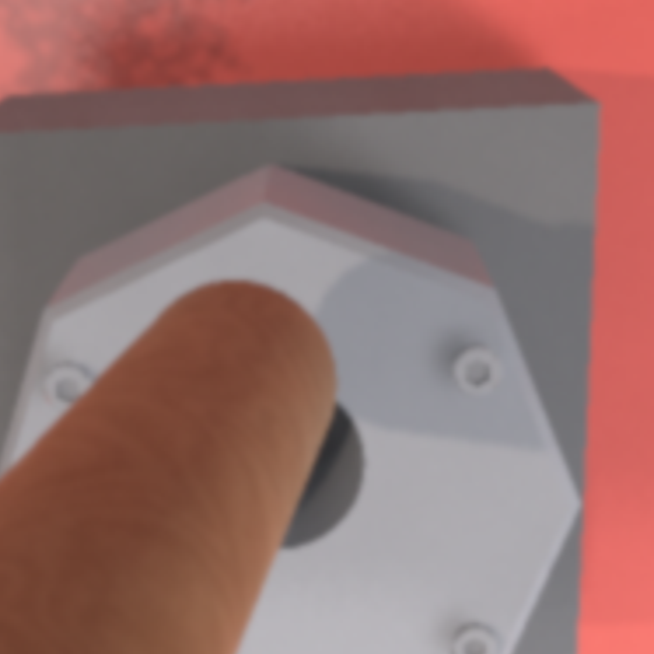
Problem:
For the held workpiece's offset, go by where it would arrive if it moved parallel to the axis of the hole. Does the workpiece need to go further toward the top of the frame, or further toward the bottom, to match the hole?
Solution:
Further toward the bottom
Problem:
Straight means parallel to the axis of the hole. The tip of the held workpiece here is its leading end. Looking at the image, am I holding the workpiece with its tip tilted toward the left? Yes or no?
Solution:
No
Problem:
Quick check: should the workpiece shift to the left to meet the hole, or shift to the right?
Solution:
It should shift to the right.
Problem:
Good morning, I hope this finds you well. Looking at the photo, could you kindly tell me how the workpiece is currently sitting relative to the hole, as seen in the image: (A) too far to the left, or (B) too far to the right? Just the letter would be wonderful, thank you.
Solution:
A
